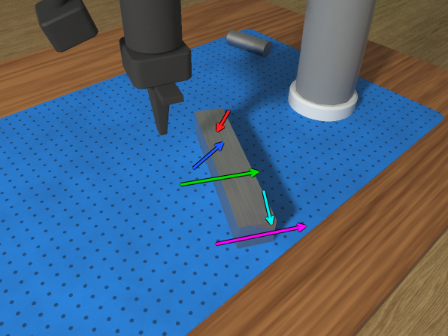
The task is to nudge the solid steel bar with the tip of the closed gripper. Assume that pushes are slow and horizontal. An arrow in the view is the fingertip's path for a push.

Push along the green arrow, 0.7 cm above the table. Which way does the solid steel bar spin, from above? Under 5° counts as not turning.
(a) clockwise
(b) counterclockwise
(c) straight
b
